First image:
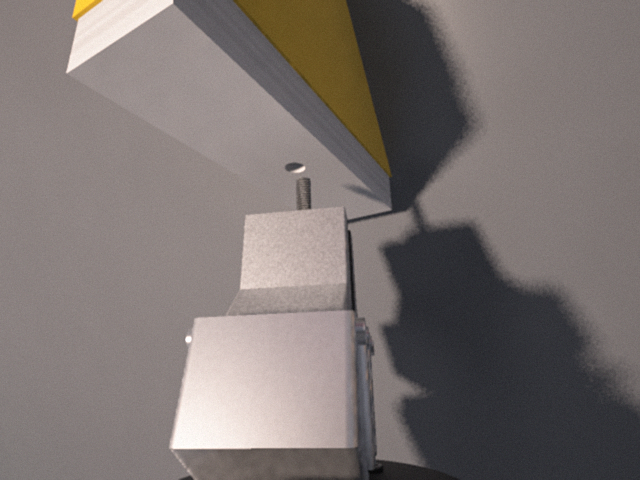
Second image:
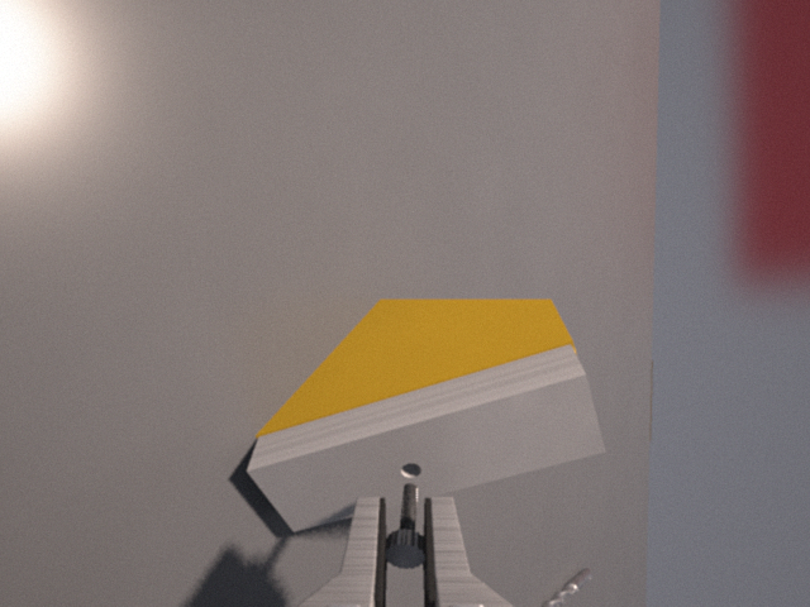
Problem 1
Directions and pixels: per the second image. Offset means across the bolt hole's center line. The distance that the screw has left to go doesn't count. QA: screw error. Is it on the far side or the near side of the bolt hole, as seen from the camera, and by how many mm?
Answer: Far side, 2 mm

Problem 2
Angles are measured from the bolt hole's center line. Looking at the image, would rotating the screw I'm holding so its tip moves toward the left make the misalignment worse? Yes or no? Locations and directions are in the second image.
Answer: No

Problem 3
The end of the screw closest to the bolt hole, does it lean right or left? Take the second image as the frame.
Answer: It leans right.

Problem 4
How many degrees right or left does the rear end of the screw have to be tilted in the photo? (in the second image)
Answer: 5° right.
